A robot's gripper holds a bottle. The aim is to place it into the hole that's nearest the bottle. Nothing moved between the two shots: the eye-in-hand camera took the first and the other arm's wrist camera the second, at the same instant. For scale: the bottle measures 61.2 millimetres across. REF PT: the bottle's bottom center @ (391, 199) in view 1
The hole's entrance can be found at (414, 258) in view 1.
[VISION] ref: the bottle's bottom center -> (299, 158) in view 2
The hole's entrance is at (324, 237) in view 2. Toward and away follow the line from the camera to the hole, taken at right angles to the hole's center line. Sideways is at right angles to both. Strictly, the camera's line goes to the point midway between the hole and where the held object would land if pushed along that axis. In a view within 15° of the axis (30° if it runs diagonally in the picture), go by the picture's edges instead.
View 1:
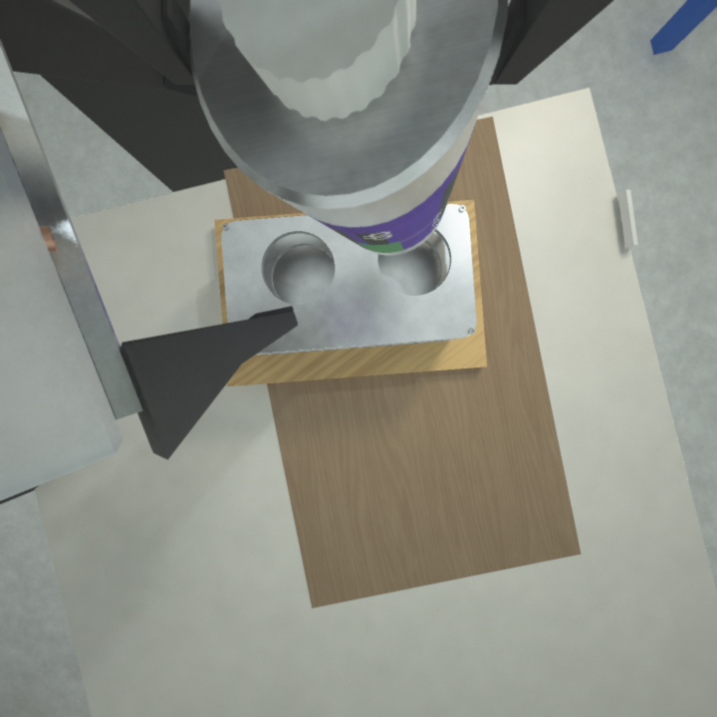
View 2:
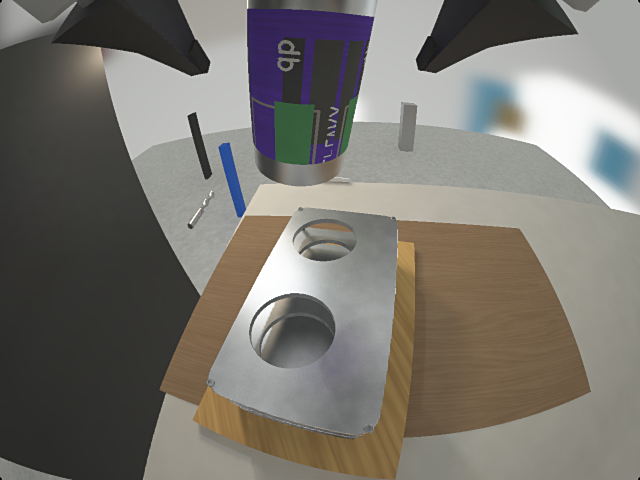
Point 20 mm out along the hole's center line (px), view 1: (419, 251)
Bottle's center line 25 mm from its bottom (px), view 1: (386, 186)
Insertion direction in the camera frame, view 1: [0.00, 0.00, 1.00]
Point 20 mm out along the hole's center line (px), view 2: (323, 222)
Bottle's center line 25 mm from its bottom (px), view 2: (301, 127)
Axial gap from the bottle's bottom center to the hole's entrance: 97.3 mm
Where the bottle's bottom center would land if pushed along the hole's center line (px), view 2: (310, 258)
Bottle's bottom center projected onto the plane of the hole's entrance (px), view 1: (379, 255)

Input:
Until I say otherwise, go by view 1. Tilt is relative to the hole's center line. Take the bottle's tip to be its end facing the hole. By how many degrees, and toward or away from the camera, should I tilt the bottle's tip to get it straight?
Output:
16 degrees, toward the camera.

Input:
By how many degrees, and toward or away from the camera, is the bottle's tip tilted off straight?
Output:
16 degrees, away from the camera.

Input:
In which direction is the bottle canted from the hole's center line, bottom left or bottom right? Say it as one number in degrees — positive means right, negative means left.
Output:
5

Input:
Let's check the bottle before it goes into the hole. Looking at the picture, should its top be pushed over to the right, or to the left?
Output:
Right
